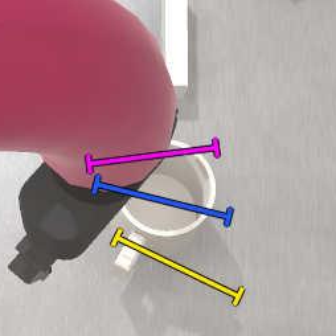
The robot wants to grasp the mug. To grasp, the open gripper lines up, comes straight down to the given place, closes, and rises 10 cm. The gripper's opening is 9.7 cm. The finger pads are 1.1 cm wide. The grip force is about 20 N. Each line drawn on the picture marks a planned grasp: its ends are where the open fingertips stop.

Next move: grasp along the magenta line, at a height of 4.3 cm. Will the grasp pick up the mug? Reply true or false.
false
